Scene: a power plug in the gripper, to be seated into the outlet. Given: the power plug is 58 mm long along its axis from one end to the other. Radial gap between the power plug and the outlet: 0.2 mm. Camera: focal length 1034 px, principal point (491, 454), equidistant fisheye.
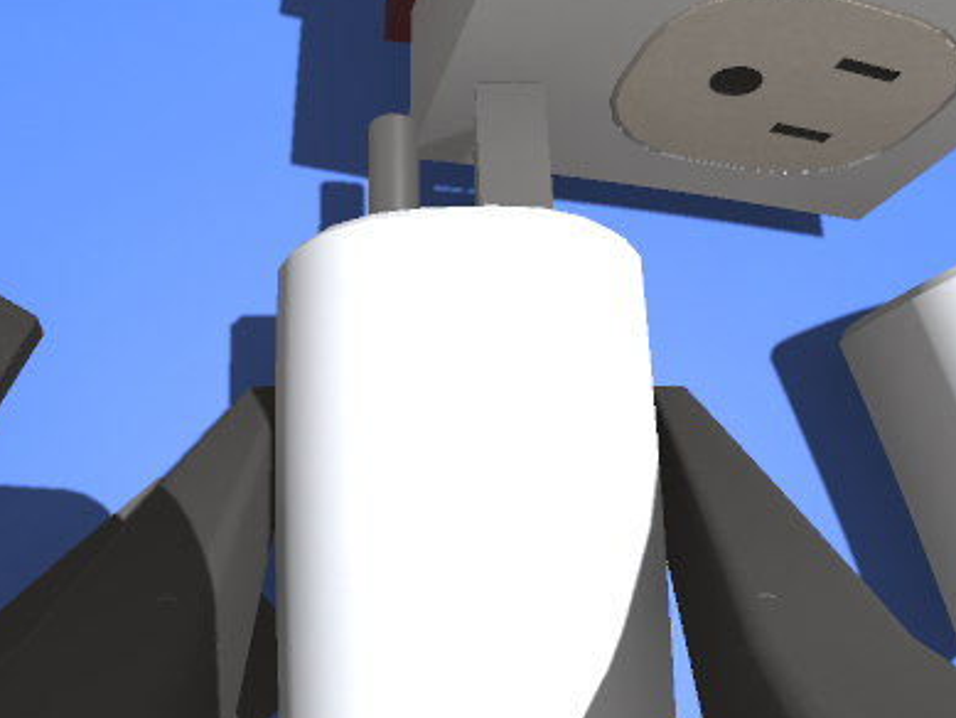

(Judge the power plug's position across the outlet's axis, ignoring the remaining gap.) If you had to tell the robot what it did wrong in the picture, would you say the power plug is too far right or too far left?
I'd say it's too far left.
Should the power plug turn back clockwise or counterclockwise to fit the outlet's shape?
clockwise
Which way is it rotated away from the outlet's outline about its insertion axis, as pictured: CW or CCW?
CCW
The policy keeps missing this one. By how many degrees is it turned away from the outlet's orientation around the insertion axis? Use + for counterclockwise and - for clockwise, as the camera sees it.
14.1°
